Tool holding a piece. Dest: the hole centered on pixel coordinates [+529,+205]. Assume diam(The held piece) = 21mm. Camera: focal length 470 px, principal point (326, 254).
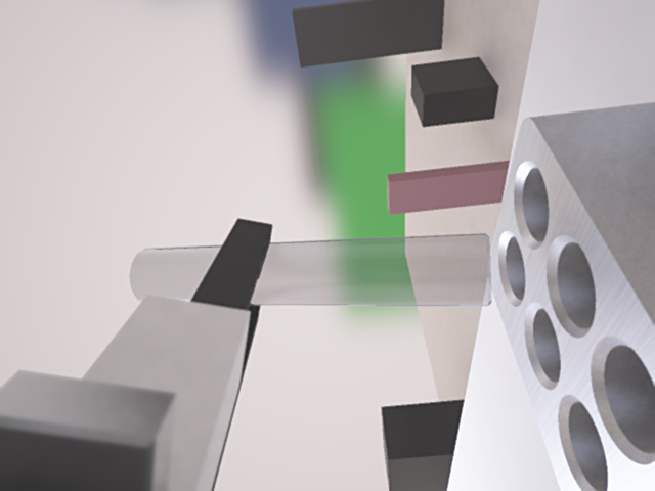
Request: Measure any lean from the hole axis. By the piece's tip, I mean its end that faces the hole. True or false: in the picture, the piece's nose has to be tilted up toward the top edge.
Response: True
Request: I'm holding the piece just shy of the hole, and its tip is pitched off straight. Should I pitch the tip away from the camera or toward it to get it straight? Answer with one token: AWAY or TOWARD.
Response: AWAY
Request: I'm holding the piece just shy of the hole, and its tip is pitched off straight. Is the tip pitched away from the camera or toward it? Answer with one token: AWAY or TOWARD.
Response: TOWARD
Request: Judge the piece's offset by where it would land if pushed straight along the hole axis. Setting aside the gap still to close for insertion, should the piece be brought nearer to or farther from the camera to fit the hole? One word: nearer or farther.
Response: farther
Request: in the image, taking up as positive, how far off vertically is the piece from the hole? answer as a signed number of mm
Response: -17.2 mm
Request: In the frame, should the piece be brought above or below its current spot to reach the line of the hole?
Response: Above
